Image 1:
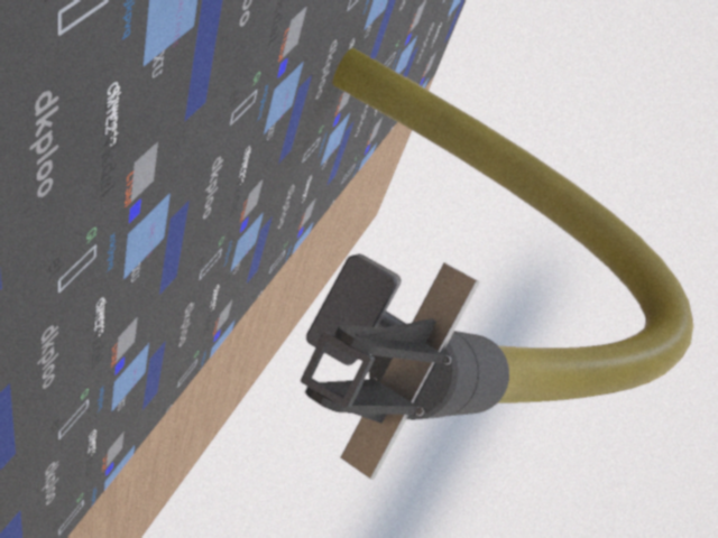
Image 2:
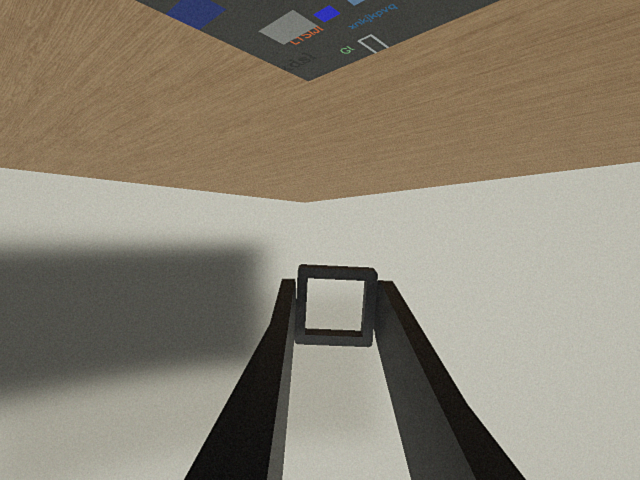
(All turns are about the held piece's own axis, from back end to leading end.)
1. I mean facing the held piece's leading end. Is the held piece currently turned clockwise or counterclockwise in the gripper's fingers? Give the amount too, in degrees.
Counterclockwise, 2°
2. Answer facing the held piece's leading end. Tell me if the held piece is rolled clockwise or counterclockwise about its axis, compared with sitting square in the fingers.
Counterclockwise
